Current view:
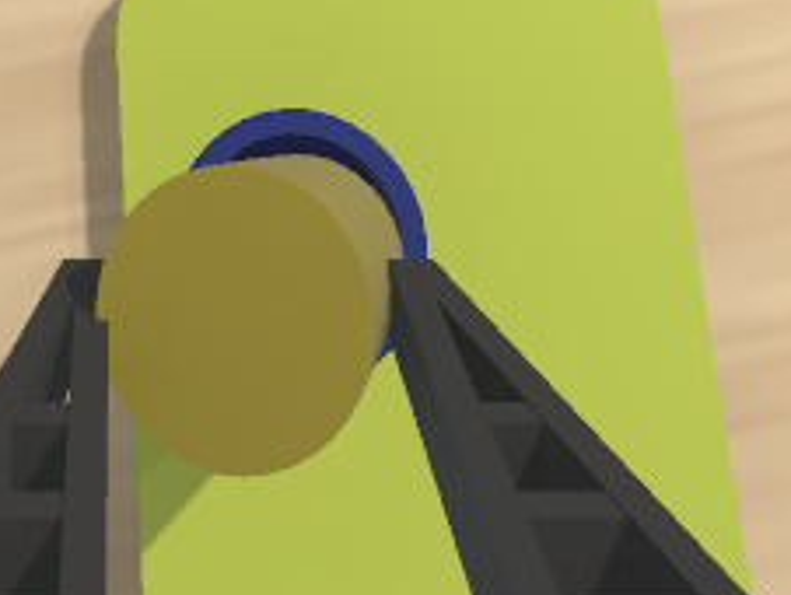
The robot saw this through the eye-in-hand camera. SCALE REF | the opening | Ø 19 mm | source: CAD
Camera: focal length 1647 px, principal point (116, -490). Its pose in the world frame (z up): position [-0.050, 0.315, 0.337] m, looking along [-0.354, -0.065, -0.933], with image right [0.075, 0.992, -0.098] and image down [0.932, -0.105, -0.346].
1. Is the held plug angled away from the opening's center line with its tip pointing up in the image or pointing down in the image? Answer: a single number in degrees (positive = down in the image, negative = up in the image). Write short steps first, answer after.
Tip at (303, 260)
30 mm back along its center line: (234, 314)
If it were straight, that would be at (307, 294)
The difference has a component of 21.3 px down in the image
At about 15.95 px/mm, that's 21.3 / 15.95 = 1.3 mm
Its back end leans asin(1.3 / 30) = 2° that way, so its tip points up in the image
Answer: -2
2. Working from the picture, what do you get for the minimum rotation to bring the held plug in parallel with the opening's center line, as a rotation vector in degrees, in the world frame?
[-10, -2, 0]
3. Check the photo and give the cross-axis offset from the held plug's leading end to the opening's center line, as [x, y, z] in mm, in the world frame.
[-0.7, -0.4, 0.0]
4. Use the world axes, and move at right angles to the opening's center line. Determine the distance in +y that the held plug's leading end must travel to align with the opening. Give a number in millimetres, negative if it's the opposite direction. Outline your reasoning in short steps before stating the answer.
Move right ≈ -0.5 mm, along [0.08, 1.00, 0.00]
Move down in the image ≈ -0.7 mm, along [1.00, -0.08, 0.00]
y: -0.5 × 1.0 + -0.7 × -0.08 = -0.4 mm
Answer: -0.4
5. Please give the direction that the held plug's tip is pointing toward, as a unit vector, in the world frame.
[-0.03, 0.17, -0.98]
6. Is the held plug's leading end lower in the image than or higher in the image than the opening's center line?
Lower
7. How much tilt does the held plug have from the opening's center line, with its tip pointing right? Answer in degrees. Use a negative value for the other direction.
10
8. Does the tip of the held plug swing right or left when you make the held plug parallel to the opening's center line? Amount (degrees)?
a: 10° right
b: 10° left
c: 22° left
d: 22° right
b
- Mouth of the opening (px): (297, 245)
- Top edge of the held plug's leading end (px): (299, 154)
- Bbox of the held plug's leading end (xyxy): [207, 155, 403, 369]
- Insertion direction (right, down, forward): [0.10, 0.35, 0.93]
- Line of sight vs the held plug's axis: 12°
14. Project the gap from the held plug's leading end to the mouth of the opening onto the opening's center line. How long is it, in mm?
Hard to tell from nearly end-on: roughly 0 to 17 mm. A look from the side would help.
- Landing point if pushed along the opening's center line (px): (303, 253)
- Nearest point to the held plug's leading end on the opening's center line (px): (297, 251)
